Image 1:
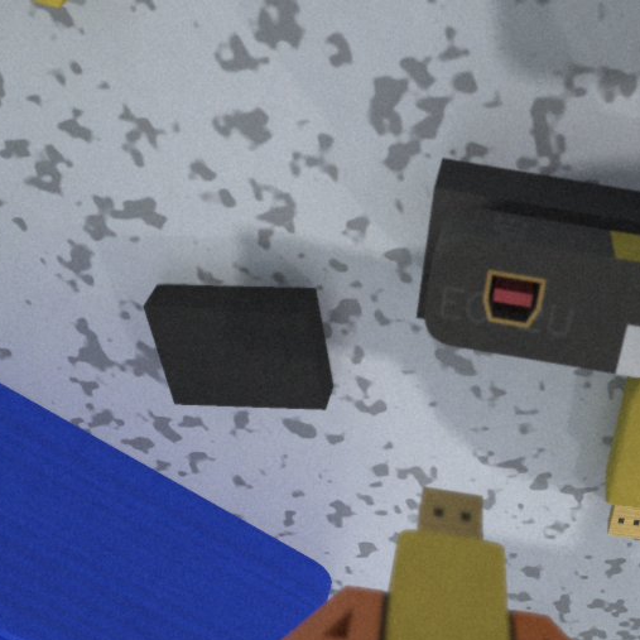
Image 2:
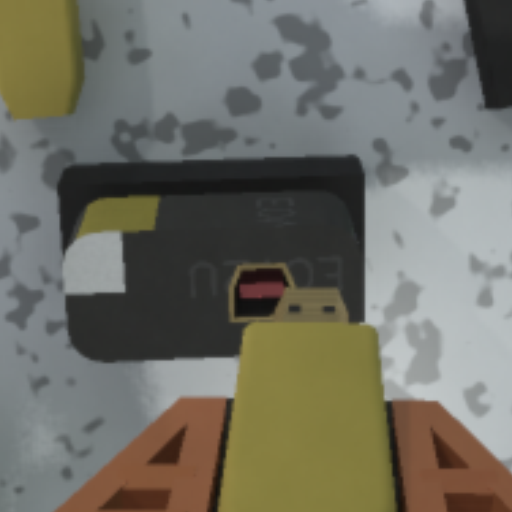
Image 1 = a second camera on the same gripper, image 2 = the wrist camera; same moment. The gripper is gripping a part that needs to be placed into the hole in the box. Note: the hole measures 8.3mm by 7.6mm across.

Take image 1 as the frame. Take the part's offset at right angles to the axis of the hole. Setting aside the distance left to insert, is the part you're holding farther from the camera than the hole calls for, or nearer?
Farther
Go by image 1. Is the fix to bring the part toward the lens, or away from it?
Toward the lens, 15 mm.
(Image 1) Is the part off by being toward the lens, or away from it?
Away from the lens, 15 mm.
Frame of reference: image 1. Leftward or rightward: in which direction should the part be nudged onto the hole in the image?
Rightward
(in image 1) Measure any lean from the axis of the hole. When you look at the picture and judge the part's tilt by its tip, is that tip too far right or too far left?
The tip is too far left.
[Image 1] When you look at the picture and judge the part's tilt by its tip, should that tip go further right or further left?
The tip should go further right.
